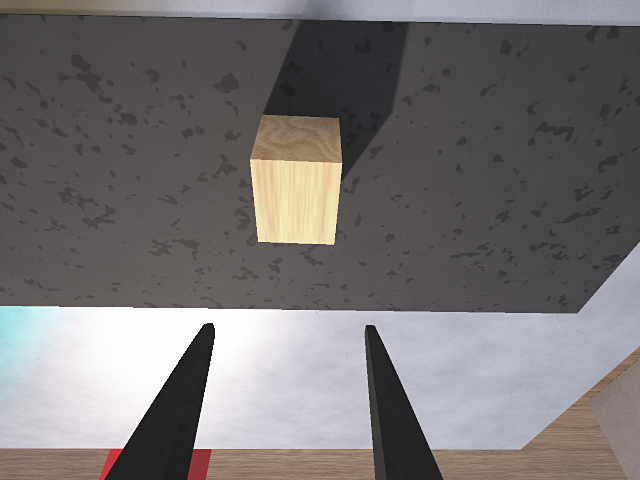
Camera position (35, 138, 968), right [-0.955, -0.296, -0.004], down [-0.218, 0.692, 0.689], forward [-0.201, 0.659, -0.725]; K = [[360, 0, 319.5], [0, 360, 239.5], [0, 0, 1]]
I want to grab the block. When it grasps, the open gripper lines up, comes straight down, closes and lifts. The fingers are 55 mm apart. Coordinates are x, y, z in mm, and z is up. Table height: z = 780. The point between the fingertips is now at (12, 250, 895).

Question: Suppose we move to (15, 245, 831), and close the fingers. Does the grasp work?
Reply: No.

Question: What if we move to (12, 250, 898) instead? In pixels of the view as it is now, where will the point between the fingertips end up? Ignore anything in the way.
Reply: (289, 336)

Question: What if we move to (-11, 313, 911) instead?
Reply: (302, 439)

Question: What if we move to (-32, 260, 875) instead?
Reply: (382, 317)

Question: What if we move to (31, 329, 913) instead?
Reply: (204, 444)

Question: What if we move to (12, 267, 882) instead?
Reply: (282, 322)

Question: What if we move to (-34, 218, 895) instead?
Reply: (447, 299)

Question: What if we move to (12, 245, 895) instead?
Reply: (293, 320)

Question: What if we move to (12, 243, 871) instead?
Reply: (297, 266)
